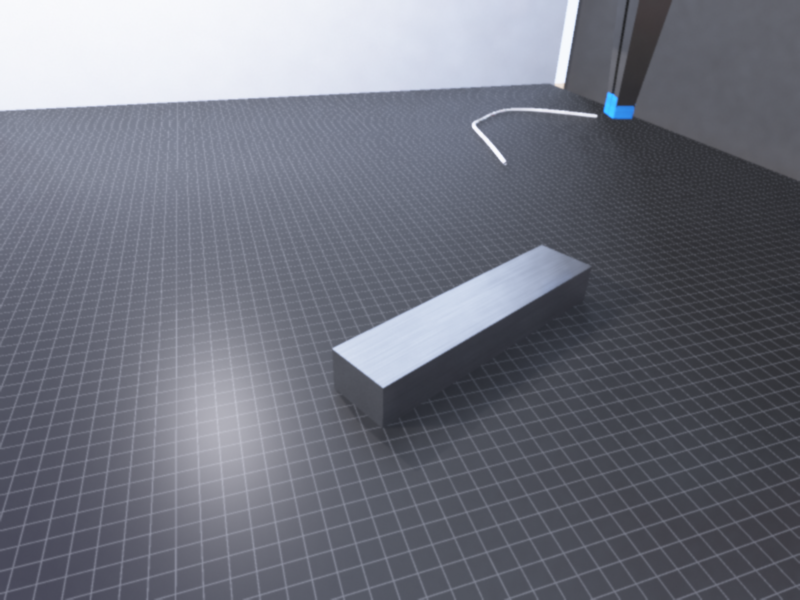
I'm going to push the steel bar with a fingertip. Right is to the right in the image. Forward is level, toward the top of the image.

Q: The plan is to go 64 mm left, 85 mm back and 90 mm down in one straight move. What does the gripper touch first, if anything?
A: The steel bar
